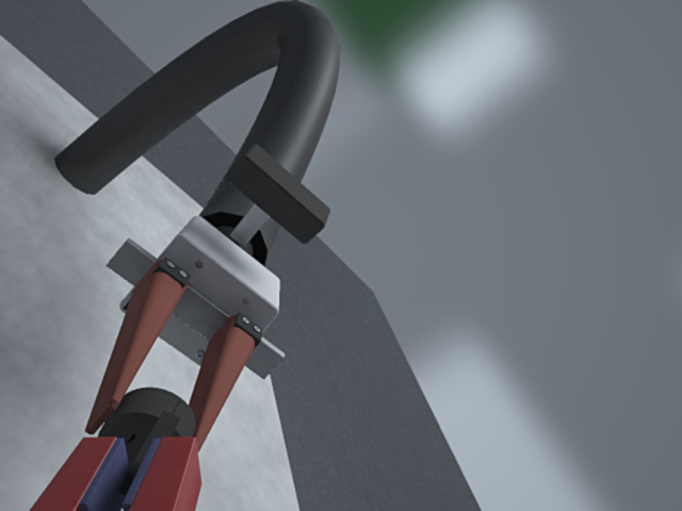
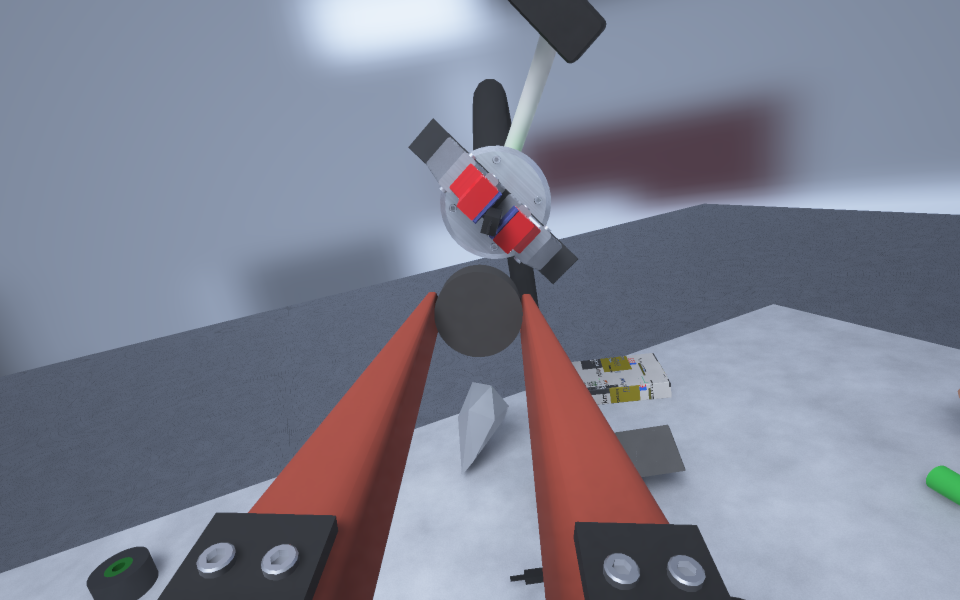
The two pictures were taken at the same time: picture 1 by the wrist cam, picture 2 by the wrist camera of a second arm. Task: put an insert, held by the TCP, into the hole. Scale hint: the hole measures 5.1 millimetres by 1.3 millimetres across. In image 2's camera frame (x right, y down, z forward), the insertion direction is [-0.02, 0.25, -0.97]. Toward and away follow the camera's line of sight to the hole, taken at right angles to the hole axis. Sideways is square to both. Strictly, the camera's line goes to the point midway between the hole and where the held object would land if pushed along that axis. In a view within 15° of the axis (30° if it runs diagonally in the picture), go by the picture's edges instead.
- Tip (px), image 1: x=177, y=404
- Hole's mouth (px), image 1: x=130, y=439
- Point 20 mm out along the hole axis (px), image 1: x=105, y=487
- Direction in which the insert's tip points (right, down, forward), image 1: [0.01, -0.29, 0.96]
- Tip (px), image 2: x=487, y=229
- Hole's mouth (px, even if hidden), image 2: x=494, y=295
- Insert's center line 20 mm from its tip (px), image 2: x=491, y=221
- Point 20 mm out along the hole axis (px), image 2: x=494, y=284
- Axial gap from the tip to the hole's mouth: 1.9 mm
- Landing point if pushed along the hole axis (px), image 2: x=487, y=230
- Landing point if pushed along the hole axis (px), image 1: x=179, y=400
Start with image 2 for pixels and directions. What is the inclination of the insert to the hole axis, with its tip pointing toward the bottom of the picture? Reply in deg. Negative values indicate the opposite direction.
3
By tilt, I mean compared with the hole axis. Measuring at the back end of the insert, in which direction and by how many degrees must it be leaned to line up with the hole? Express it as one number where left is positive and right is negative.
+3°
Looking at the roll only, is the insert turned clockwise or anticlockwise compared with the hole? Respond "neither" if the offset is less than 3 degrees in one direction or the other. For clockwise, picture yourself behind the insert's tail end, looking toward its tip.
Anticlockwise
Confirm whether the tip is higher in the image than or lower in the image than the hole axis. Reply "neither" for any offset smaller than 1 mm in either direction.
Higher
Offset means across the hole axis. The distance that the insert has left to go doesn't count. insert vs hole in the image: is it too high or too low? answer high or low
high
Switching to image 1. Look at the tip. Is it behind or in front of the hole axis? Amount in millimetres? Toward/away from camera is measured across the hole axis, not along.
21.9 mm in front
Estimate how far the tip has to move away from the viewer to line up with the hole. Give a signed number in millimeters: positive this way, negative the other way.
21.9
